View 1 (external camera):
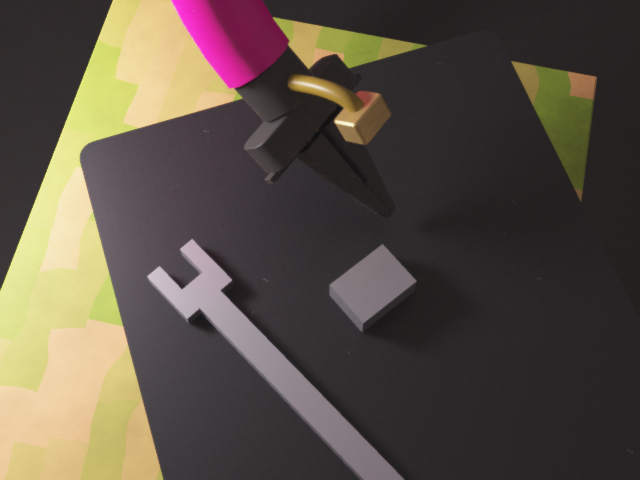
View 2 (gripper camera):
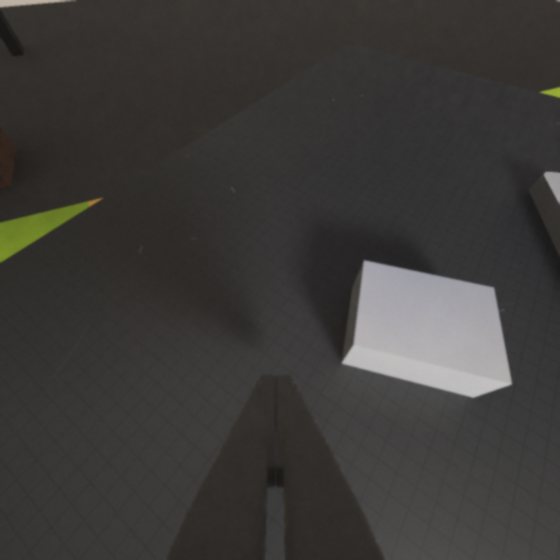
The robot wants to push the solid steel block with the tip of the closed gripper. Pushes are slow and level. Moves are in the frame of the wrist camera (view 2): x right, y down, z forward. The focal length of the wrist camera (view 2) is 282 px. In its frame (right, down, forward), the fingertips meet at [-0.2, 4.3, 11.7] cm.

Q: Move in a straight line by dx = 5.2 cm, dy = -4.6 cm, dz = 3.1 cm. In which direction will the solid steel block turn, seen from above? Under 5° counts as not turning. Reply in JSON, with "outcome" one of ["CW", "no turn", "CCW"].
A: {"outcome": "CW"}

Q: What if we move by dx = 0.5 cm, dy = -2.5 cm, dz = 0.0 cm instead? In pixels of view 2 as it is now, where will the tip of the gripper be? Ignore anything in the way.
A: [288, 323]

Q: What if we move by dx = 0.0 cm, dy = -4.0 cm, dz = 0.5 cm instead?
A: [275, 286]

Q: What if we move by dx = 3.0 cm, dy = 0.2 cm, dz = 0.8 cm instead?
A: [343, 380]

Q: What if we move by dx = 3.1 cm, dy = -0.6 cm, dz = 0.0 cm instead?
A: [349, 368]
